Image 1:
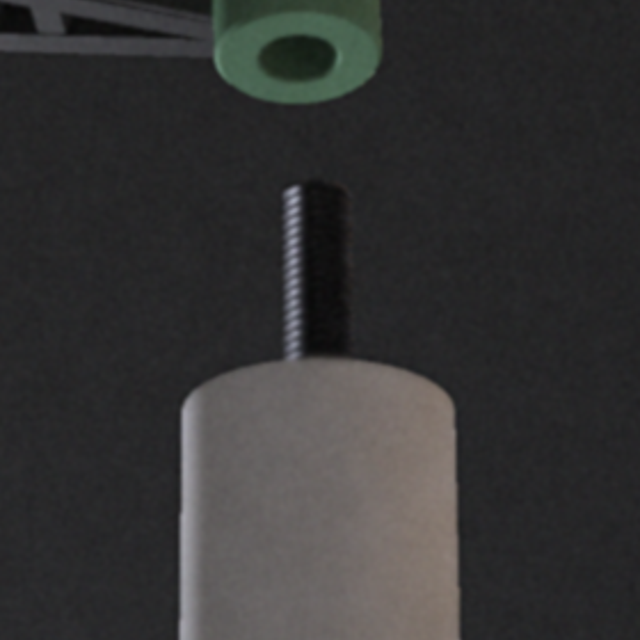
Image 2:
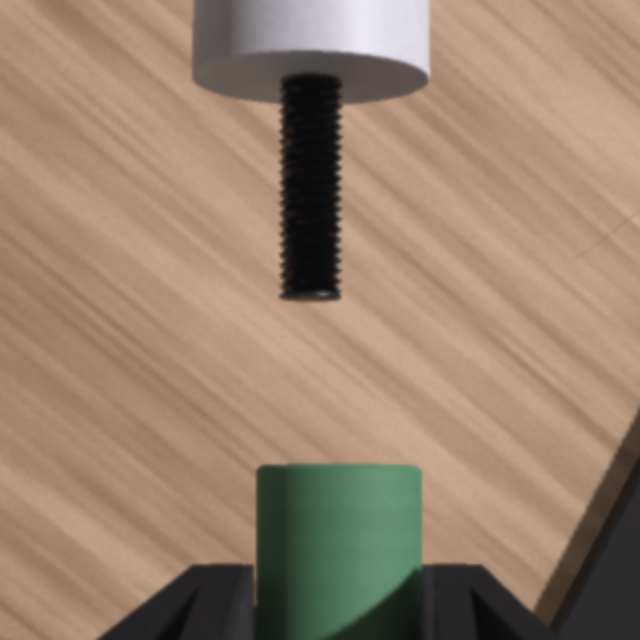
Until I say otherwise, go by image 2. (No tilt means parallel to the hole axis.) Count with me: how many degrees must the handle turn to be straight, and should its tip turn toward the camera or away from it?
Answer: 2 degrees, toward the camera.
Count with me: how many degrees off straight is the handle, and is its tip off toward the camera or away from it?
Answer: 2 degrees, away from the camera.
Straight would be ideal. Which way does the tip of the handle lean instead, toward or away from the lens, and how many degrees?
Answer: Away from the lens, 2°
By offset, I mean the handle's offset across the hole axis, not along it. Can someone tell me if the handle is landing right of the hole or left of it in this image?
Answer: It's landing left of it.
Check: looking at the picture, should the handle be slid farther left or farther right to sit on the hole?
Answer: Farther right
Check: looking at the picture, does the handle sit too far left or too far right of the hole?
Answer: Too far left
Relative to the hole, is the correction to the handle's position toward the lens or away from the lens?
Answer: Toward the lens
